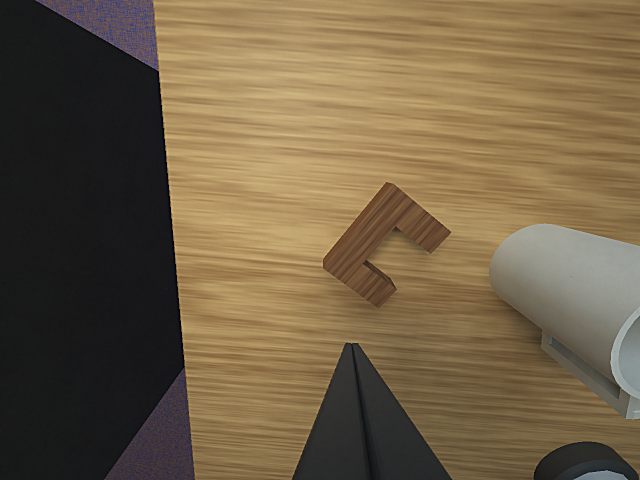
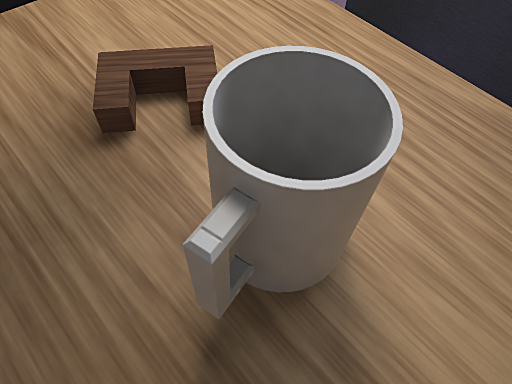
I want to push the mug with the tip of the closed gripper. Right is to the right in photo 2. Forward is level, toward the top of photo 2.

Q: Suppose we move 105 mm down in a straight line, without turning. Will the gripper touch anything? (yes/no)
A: yes
